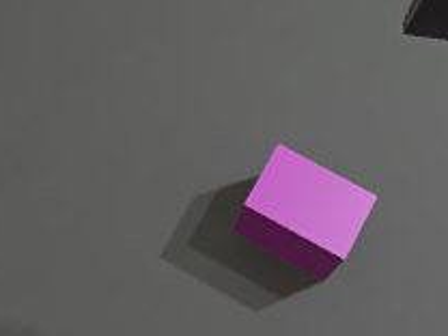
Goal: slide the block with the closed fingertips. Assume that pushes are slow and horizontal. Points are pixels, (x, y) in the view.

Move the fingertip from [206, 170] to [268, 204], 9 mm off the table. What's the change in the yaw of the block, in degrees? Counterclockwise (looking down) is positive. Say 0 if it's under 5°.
0

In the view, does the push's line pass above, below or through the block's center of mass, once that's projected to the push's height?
Through it

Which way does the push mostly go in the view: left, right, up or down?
right
